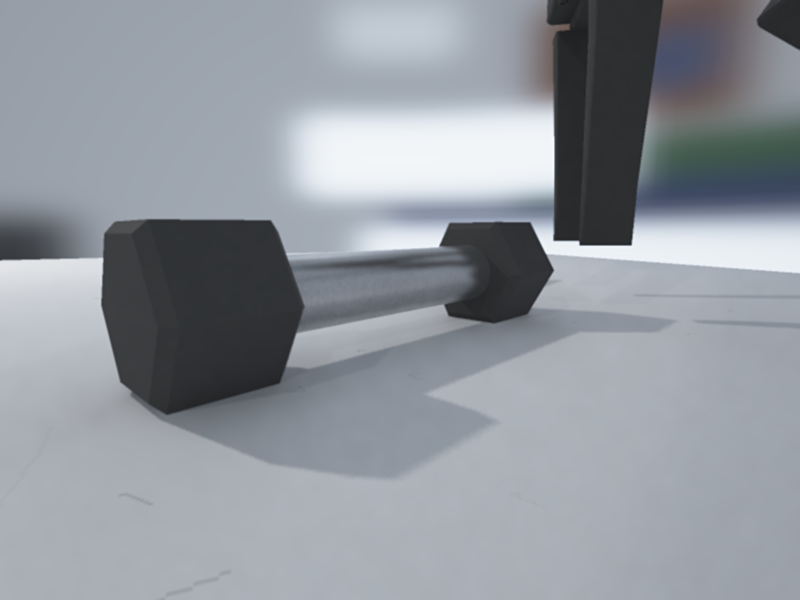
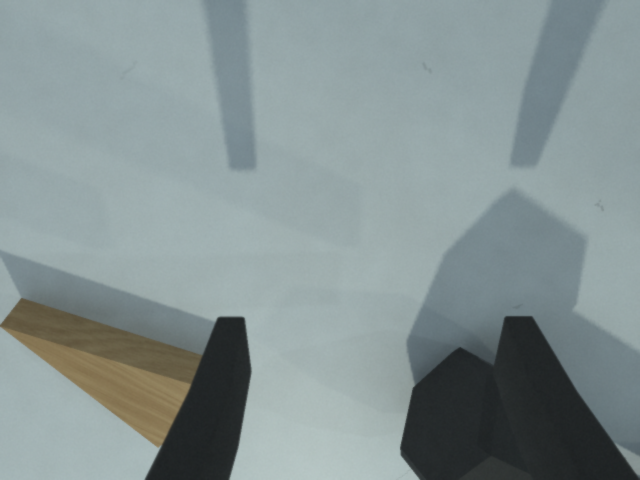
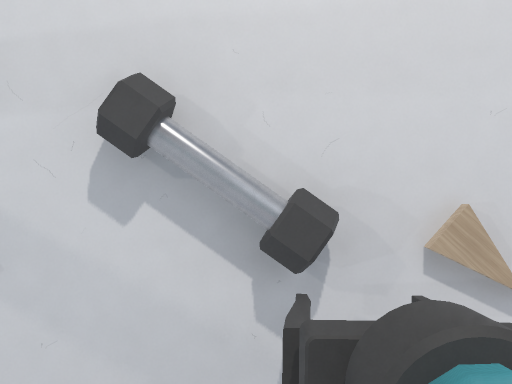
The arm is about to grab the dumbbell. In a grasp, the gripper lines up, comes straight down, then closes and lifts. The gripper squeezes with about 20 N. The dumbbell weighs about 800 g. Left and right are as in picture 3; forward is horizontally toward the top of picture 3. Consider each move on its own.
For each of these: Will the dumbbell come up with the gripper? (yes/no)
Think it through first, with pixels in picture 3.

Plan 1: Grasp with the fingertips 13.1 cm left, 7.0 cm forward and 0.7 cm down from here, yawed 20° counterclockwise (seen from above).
Open fingertips: (112, 220) and (209, 186)
Their height above the table: 2.6 cm
Way in: a finger hits the dumbbell at (215, 171).
Answer: no

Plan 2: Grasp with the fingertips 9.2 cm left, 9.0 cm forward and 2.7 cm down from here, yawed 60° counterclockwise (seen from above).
Open fingertips: (195, 216) and (245, 133)
Their height above the table: 0.6 cm
Way in: clear.
The fingers overlap it by 2.8 cm from their tips.
Width at the pads: 2.5 cm
Once gripped, the pads press on it head-on.
Weight: about 800 g
Center of mass: (217, 173), 0.1 cm horizontally from the middle of where it's gripped
The pads can hold that.
Answer: yes

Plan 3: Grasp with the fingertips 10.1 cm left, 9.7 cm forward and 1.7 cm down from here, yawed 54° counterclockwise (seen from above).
Open fingertips: (177, 204) and (236, 124)
Their height above the table: 1.6 cm
Way in: clear.
The fingers overlap it by 1.8 cm from their tips.
Width at the pads: 2.4 cm
Once gripped, the pads press on it head-on.
Weight: about 800 g
Center of mass: (217, 173), 1.0 cm horizontally from the middle of where it's gripped
The pads can hold that.
Answer: yes

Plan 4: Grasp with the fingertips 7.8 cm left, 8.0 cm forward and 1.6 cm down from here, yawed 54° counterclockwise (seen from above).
Open fingertips: (210, 229) and (269, 149)
Their height above the table: 1.7 cm
Way in: clear.
The fingers overlap it by 1.7 cm from their tips.
Width at the pads: 2.3 cm
Once gripped, the pads press on it head-on.
Weight: about 800 g
Center of mass: (217, 173), 1.9 cm horizontally from the middle of where it's gripped
The pads can hold that.
Answer: yes

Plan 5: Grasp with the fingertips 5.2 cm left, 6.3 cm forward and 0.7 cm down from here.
Open fingertips: (227, 213) and (329, 215)
Their height above the table: 2.6 cm
Way in: a finger hits the dumbbell at (332, 231).
Answer: no
